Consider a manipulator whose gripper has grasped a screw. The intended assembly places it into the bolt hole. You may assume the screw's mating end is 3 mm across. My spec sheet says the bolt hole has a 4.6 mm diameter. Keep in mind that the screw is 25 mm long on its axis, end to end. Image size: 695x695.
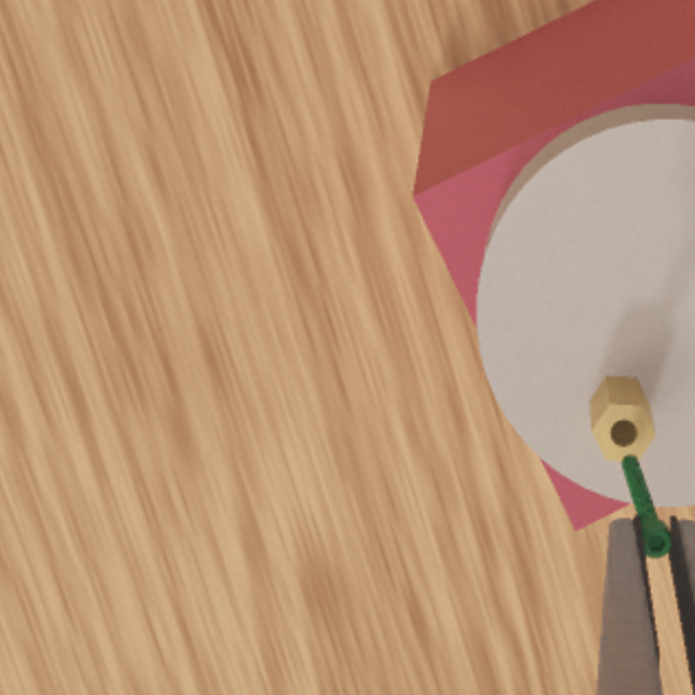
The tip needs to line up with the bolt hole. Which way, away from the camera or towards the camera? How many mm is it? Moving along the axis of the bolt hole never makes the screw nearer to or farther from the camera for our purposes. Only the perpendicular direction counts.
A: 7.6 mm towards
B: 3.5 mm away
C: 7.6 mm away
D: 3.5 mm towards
D

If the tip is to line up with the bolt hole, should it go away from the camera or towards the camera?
Towards

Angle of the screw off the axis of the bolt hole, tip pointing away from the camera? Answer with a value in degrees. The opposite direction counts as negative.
-1

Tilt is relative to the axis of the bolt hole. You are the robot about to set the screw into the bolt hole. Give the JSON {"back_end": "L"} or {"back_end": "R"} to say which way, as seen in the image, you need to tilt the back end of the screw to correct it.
{"back_end": "L"}

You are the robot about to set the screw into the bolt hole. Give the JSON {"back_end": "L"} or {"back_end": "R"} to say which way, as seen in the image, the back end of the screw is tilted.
{"back_end": "R"}

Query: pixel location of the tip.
x=629, y=462

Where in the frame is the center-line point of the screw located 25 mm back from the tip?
x=656, y=543

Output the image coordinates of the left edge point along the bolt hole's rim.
x=610, y=435

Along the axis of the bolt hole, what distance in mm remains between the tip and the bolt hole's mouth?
3.2 mm

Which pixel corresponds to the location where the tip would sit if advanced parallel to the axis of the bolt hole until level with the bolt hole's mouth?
x=628, y=453

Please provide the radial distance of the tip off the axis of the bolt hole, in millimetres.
3.5 mm
